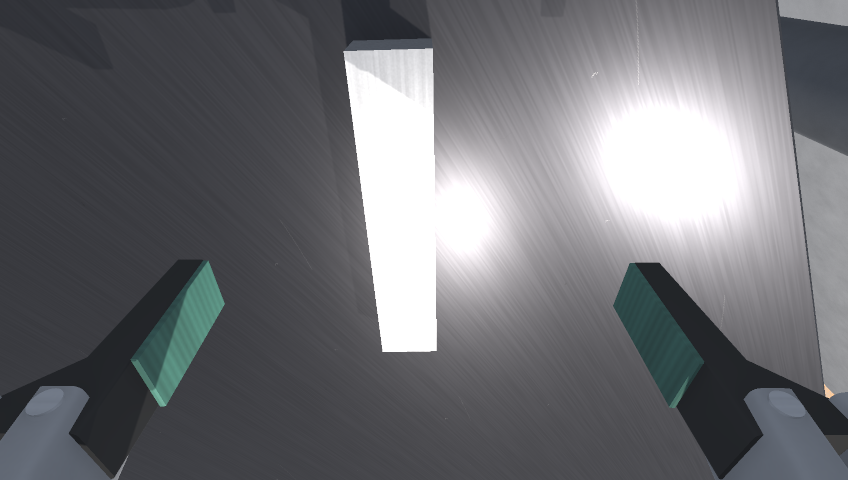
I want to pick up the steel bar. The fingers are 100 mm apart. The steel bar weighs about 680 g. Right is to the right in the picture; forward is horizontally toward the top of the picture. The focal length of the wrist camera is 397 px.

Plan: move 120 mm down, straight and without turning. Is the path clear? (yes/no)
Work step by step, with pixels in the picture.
Path of the gripper's tip: [419, 283] to [421, 123]
Height above the table: 85 mm to -34 mm
After 85 mm, a finger hits the table at [297, 133].
Answer: no
